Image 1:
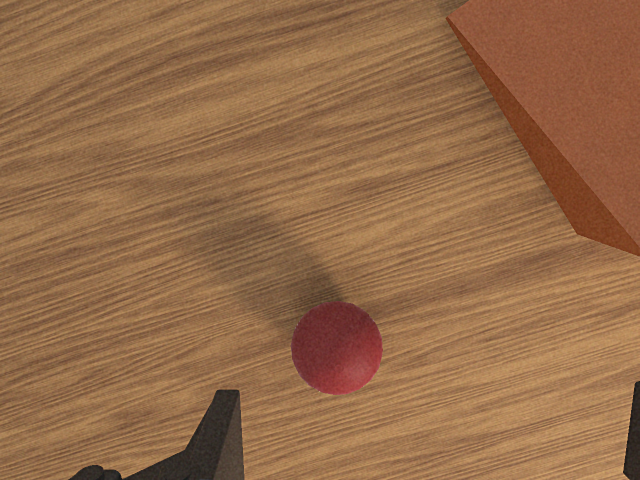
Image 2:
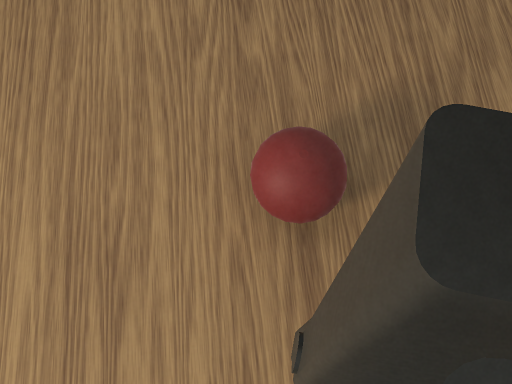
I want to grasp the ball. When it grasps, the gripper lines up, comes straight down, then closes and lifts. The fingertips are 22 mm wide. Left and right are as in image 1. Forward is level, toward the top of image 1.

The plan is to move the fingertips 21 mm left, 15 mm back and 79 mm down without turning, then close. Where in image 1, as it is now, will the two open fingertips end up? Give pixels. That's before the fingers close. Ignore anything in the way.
(221, 350) and (447, 346)

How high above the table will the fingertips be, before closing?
22 mm

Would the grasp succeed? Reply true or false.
true
